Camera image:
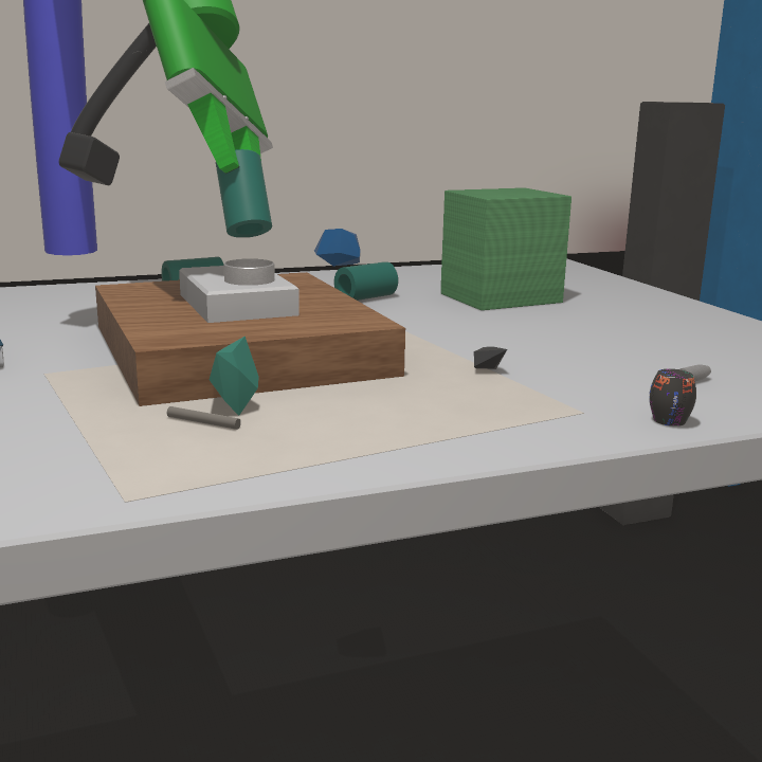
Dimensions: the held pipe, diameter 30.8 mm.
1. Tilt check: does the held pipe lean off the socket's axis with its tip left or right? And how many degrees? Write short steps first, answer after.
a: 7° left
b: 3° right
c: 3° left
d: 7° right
Tip at (249, 228)
50 mm back along its center line: (238, 160)
If it were straight, that would be at (247, 152)
The difference has a component of 9.8 px left
At about 1.51 px/mm, that's 9.8 / 1.51 = 6.5 mm
Its upper end leans asin(6.5 / 50) = 7° that way, so its tip points right
Final answer: d

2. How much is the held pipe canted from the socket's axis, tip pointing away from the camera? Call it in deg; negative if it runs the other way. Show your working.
If it were straight, the held pipe would be seen about 82° from end-on
It's seen about 112° from end-on
Its upper end leans 112 - 82 = 30° away from the camera, so its tip points toward the camera
Final answer: -30
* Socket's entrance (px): (249, 263)
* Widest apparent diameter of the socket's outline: 47 px
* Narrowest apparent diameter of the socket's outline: 8 px
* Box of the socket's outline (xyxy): [225, 258, 272, 267]
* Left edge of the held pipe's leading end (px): (226, 231)
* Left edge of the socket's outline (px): (225, 263)
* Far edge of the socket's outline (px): (248, 258)
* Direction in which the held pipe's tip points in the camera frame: [0.18, 0.97, -0.18]
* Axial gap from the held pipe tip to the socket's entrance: 24.0 mm
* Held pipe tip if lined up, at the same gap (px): (248, 227)
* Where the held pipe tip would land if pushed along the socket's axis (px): (250, 264)
